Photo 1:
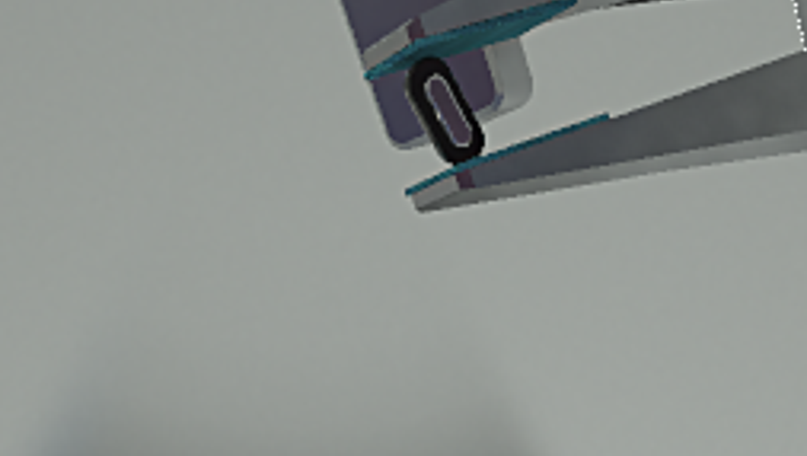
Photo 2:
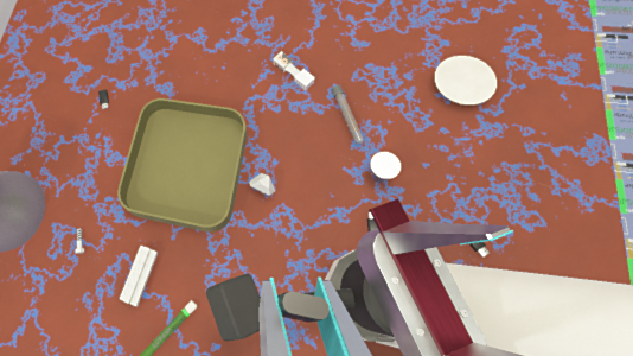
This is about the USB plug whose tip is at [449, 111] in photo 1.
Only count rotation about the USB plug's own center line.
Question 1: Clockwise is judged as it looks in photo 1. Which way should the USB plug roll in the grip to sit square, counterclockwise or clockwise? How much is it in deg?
12 deg clockwise
